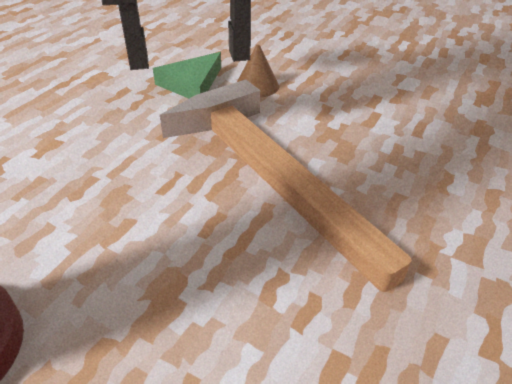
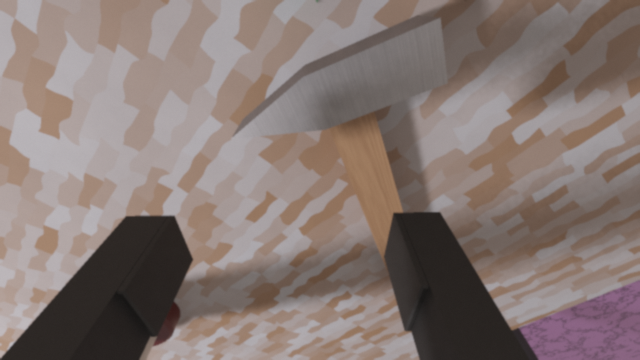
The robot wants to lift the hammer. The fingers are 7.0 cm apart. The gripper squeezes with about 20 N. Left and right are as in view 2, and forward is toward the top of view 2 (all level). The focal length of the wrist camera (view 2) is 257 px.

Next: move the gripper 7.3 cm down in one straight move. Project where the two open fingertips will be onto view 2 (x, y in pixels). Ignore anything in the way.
[237, 142] and [358, 142]

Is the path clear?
No
